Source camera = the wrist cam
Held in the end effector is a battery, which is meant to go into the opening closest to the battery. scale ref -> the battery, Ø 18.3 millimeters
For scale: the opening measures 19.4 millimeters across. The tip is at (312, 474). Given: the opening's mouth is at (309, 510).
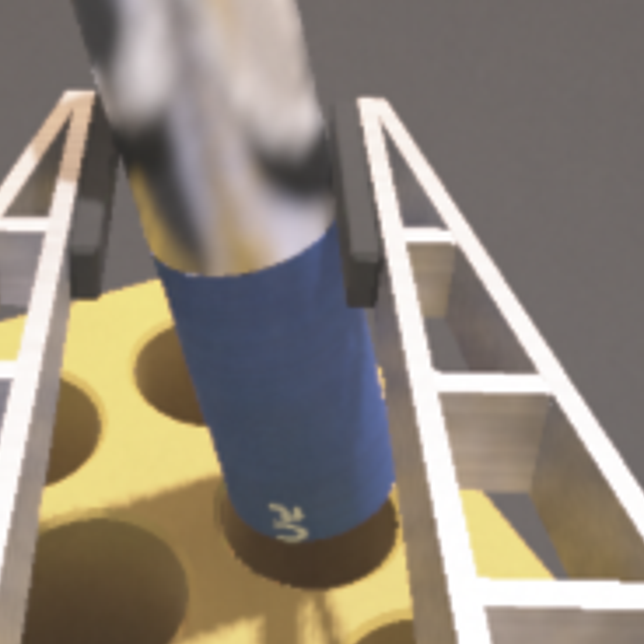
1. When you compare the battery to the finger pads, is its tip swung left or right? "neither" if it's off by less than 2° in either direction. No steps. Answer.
Right
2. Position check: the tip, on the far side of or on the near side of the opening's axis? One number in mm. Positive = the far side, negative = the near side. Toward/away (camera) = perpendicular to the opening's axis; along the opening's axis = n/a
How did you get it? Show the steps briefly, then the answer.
Tip at (312, 474), opening at (309, 510)
Gap along the axis ≈ 5.5 mm
Pushed straight in, it lands at (309, 510)
Its miss has a component of 0.4 px to the far side
Scale that way ≈ 7.14 px/mm
Offset = 0.4 / 7.14 = 0.1 mm
Final answer: +0.1
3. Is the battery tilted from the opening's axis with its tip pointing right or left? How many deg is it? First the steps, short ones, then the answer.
Tip at (312, 474)
50 mm back along its center line: (203, 71)
If it were straight, that would be at (350, 62)
The difference has a component of 145.9 px left
At about 11.58 px/mm, that's 145.9 / 11.58 = 12.6 mm
Its back end leans asin(12.6 / 50) = 15° that way, so its tip points right
Final answer: 15° right
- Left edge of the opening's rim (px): (220, 500)
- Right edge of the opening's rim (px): (398, 521)
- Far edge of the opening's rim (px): (315, 445)
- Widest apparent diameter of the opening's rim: 179 px
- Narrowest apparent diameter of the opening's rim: 138 px
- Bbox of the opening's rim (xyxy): [220, 445, 398, 584]
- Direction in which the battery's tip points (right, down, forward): [0.23, 0.83, 0.50]
